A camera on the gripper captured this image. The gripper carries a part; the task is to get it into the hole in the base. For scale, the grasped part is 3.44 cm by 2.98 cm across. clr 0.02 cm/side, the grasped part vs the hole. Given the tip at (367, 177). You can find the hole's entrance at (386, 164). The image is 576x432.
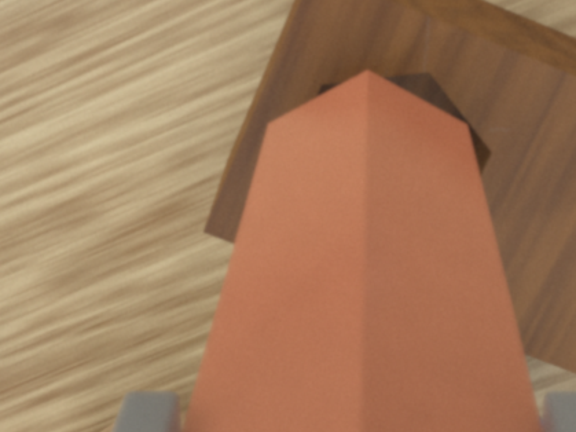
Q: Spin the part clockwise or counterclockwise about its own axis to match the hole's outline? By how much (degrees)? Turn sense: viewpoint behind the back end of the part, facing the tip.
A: 23 degrees clockwise
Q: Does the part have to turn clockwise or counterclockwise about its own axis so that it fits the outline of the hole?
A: clockwise
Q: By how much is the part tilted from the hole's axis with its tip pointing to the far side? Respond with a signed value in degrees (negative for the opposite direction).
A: 0
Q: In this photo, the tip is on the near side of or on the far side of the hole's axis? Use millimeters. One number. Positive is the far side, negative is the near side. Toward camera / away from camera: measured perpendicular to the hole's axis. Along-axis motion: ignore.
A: -3.1
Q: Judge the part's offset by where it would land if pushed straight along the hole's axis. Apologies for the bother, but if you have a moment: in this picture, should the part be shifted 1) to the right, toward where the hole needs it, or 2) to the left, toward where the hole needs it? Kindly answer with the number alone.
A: 1
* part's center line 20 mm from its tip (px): (366, 249)
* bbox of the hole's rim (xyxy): [286, 73, 486, 251]
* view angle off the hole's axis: 27 degrees
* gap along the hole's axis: 10.3 mm
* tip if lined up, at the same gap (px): (387, 195)
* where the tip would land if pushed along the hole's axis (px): (367, 147)
